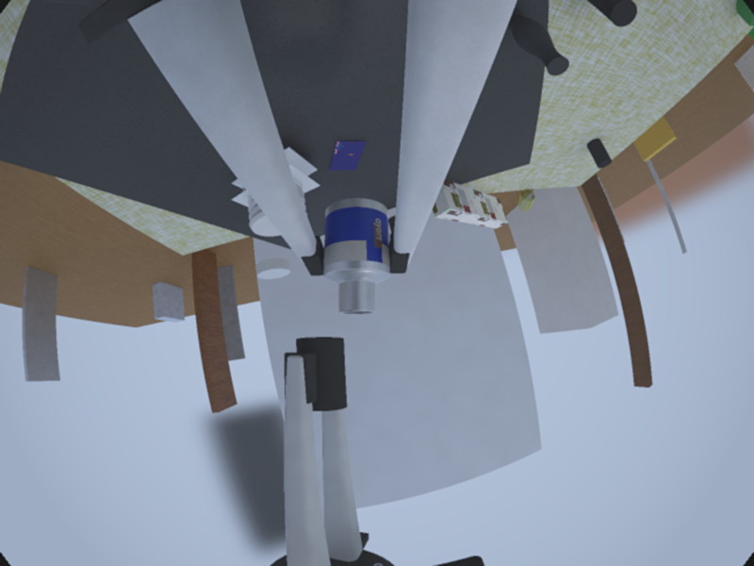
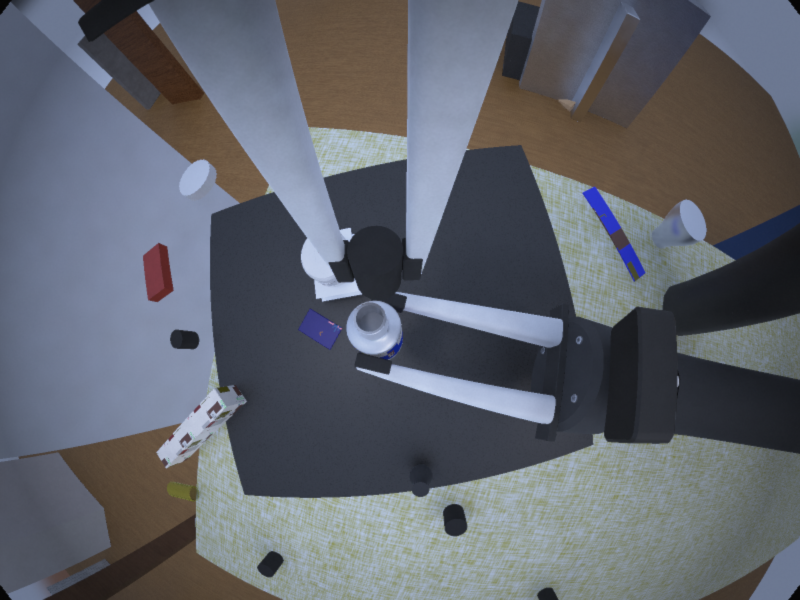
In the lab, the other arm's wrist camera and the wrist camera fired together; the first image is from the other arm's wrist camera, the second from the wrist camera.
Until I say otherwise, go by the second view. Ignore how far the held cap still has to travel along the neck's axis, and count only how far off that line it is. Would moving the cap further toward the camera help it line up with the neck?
Yes
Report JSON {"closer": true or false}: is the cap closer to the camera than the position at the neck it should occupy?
{"closer": false}
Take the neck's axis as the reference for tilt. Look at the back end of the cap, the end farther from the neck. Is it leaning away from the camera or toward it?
Toward it
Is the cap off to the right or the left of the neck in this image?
The right
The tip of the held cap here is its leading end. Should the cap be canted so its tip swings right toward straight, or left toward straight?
Right
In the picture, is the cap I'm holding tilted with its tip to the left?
Yes
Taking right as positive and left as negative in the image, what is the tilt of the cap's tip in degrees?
-2°
